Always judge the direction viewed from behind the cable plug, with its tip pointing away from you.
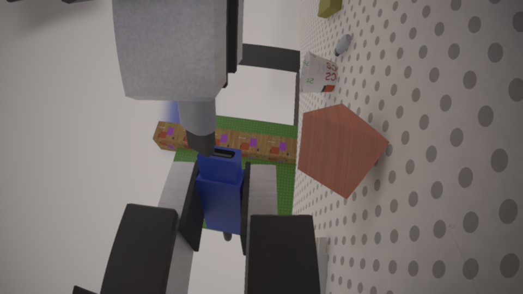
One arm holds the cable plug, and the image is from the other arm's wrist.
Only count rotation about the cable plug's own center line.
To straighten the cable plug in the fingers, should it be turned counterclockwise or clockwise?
Counterclockwise

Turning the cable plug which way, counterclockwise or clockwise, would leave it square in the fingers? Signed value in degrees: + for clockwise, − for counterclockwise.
-30
